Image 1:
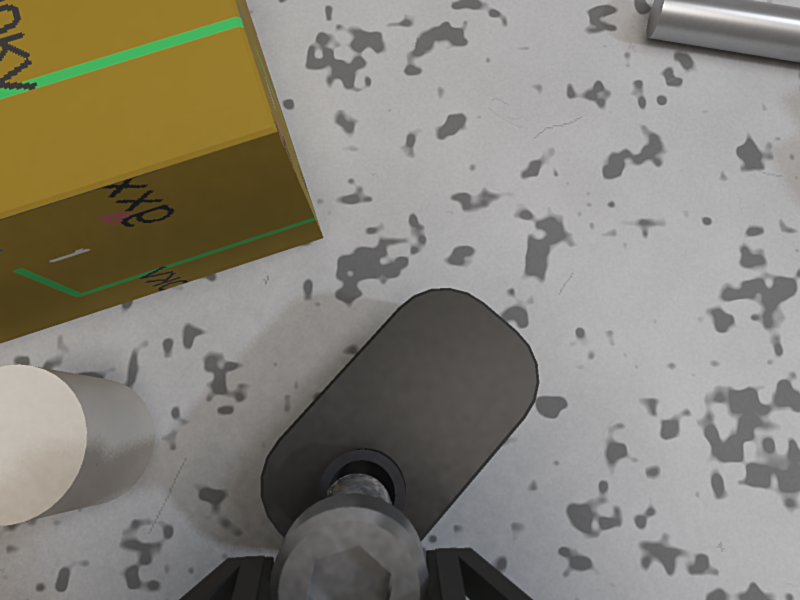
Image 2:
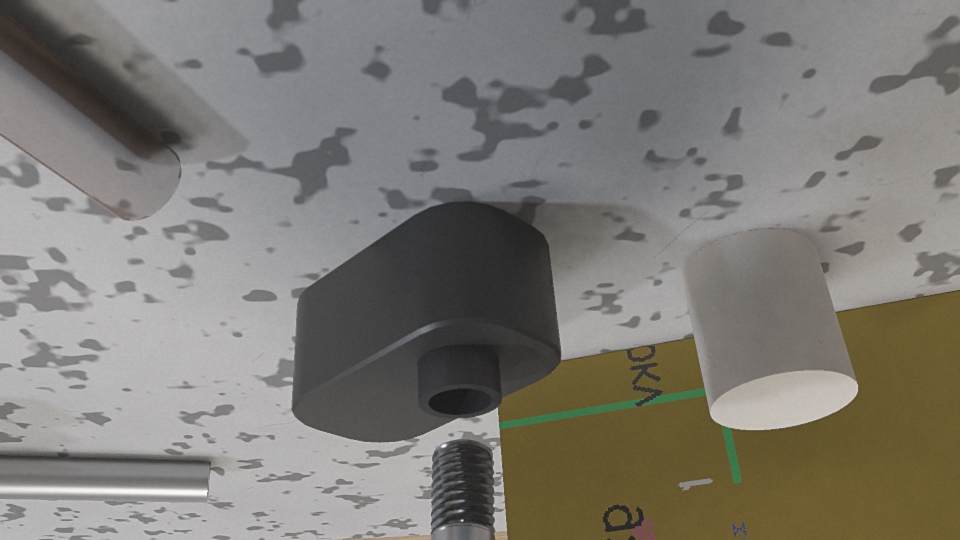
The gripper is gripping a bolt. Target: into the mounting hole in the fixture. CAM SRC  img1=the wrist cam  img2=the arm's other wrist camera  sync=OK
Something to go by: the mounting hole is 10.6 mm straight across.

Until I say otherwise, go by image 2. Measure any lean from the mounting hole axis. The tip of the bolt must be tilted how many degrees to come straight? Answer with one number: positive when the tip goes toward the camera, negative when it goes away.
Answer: +9°
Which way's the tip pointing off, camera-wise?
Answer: Away from the camera.
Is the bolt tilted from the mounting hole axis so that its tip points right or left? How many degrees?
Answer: right, 3 degrees
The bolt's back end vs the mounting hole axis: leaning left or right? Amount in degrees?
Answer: left, 3 degrees
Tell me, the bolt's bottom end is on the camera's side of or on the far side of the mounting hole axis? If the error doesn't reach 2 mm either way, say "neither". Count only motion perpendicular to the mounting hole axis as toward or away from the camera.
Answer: neither
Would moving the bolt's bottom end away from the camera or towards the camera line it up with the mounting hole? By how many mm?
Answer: away, 0.8 mm
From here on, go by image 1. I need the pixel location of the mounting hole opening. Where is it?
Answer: (361,494)
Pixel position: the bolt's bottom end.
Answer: (357,507)
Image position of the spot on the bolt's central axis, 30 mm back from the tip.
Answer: (349,589)
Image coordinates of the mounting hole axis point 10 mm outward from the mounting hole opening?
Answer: (356,501)
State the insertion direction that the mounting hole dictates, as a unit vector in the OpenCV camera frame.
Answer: [0.01, 0.20, 0.98]
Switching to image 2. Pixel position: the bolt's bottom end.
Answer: (463,453)
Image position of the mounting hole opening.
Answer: (460,402)
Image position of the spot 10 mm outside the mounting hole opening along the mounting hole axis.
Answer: (463,459)
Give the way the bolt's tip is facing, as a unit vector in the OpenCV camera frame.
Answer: [-0.01, -0.76, 0.65]
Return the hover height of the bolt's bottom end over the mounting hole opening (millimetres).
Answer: 9.3 mm
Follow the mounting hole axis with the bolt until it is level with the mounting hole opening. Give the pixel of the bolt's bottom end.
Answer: (460,400)
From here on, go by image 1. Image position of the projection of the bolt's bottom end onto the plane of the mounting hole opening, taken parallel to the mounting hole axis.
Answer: (361,500)
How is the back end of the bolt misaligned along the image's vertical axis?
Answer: Tilted down
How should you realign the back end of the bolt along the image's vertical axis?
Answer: Tilt it up
